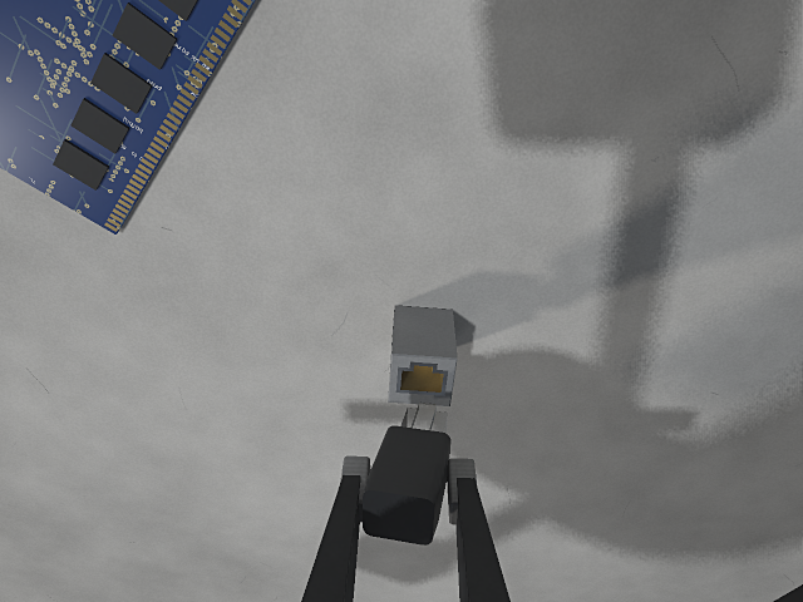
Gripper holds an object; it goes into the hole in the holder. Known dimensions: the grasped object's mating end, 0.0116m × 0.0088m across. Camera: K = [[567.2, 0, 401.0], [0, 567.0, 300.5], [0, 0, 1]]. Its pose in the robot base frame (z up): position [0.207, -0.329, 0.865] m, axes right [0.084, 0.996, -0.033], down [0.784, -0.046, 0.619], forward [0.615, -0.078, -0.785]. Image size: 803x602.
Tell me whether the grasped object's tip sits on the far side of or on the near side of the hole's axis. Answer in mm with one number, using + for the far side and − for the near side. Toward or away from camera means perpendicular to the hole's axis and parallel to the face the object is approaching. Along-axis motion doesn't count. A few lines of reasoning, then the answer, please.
Tip at (427, 419), hole at (421, 381)
Gap along the axis ≈ 7.8 mm
Pushed straight in, it lands at (426, 401)
Its miss has a component of 19.6 px to the far side
Scale that way ≈ 2.62 px/mm
Offset = 19.6 / 2.62 = 7.5 mm
=> +7.5
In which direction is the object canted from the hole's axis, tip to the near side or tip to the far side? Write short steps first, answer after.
Tip at (427, 419)
30 mm back along its center line: (407, 486)
If it were straight, that would be at (429, 505)
The difference has a component of 16.3 px to the near side
At about 2.82 px/mm, that's 16.3 / 2.82 = 5.8 mm
Its rear end leans asin(5.8 / 30) = 11° that way, so its tip points to the far side
=> far side
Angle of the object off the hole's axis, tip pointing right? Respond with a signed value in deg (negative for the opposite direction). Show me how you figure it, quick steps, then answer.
Tip at (427, 419)
30 mm back along its center line: (407, 486)
If it were straight, that would be at (429, 505)
The difference has a component of 21.4 px left
At about 4.16 px/mm, that's 21.4 / 4.16 = 5.1 mm
Its rear end leans asin(5.1 / 30) = 10° that way, so its tip points right
=> +10
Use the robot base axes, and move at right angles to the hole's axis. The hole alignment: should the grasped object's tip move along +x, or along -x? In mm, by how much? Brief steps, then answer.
Move right ≈ -1.4 mm, along [0.05, 1.00, -0.01]
Move to the far side ≈ -7.5 mm, along [0.99, -0.05, 0.12]
x: -1.4 × 0.05 + -7.5 × 0.99 = -7.5 mm
=> -x, 7.5 mm
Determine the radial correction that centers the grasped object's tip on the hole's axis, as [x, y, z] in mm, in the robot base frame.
[-7.5, -1.1, -0.9]
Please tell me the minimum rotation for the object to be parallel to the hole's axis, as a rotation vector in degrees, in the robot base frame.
[-9, 12, -1]
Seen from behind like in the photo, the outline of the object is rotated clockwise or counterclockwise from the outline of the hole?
counterclockwise
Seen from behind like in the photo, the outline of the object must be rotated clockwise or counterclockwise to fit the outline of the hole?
clockwise
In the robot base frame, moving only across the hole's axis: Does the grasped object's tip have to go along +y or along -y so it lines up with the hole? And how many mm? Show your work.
Move right ≈ -1.4 mm, along [0.05, 1.00, -0.01]
Move to the far side ≈ -7.5 mm, along [0.99, -0.05, 0.12]
y: -1.4 × 1.0 + -7.5 × -0.05 = -1.0 mm
=> -y, 1.0 mm
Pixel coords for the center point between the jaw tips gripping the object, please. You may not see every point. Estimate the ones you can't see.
(408, 467)
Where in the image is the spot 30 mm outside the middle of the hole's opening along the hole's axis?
(422, 459)
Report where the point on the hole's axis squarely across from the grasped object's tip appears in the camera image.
(421, 399)
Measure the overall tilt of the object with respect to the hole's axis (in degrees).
15°
